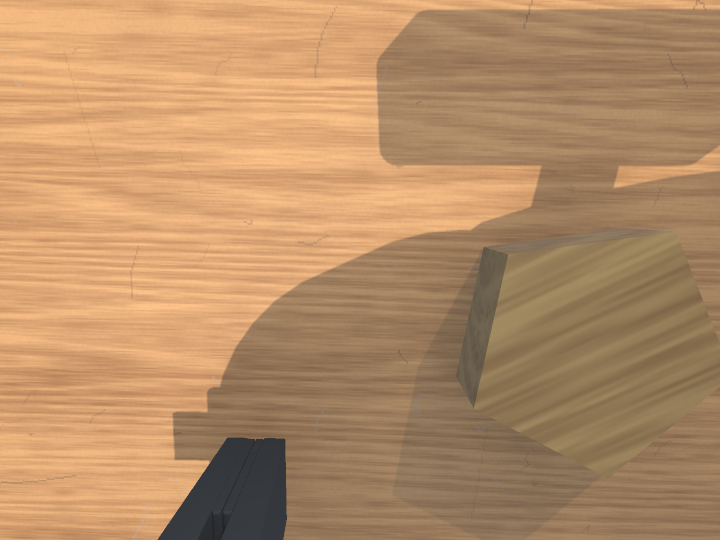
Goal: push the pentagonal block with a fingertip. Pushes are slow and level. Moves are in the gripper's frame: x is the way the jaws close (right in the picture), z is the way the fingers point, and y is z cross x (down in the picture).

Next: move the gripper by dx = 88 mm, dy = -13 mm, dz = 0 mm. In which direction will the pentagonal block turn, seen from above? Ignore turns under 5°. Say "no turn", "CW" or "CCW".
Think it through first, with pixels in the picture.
The push goes from [257, 479] to [608, 436].
In the picture, it goes mostly right.
The center of mass is at [577, 339]. Projected to the push's height, it's at [573, 337].
The push's line passes below the center of mass.
Pushing right, below the center of mass, turns it counterclockwise.
Answer: CCW
